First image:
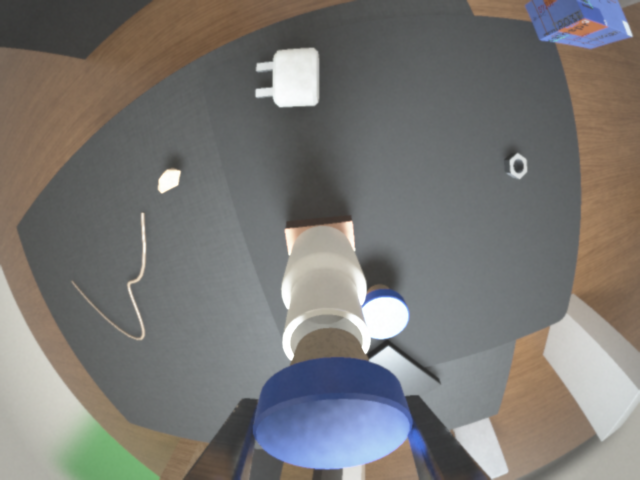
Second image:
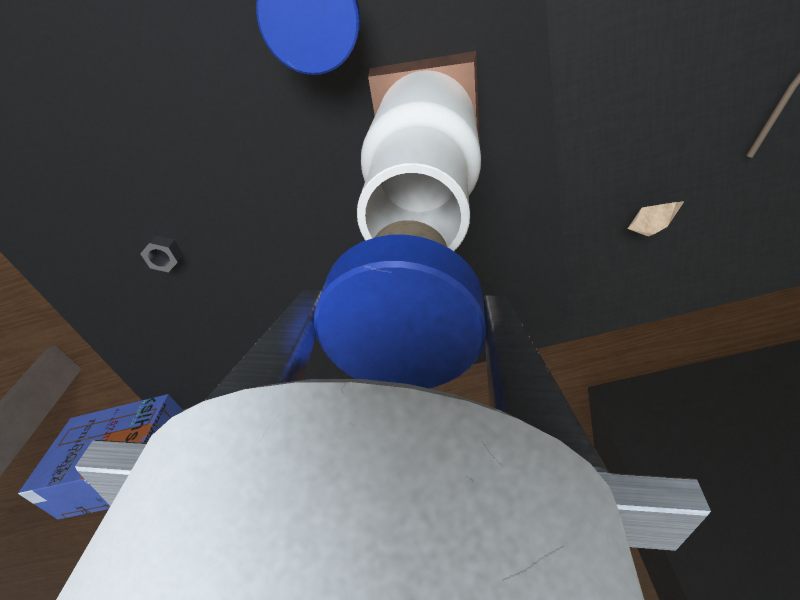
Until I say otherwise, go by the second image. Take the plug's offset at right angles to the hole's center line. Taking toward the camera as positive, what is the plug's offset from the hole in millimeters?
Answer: -6.0 mm

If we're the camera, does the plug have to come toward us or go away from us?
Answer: toward us

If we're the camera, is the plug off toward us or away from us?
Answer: away from us
